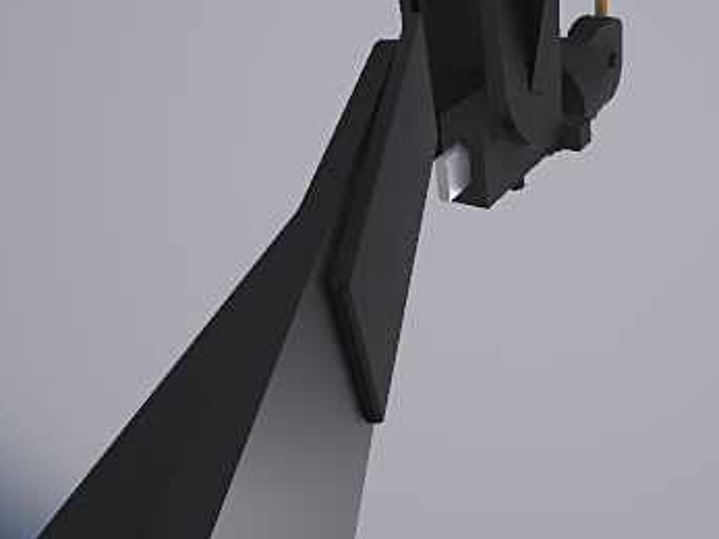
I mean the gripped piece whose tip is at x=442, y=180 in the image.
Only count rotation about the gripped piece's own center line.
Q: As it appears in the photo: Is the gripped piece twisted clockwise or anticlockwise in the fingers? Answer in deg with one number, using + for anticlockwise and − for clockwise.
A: -21.8

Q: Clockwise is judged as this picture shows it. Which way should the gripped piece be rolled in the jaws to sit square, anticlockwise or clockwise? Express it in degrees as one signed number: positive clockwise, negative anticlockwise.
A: -21.8

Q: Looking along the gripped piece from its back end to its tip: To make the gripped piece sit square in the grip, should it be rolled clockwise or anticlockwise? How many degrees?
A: clockwise, 21.8°

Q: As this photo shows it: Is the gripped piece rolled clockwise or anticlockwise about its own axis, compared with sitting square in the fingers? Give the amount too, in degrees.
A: clockwise, 21.8°
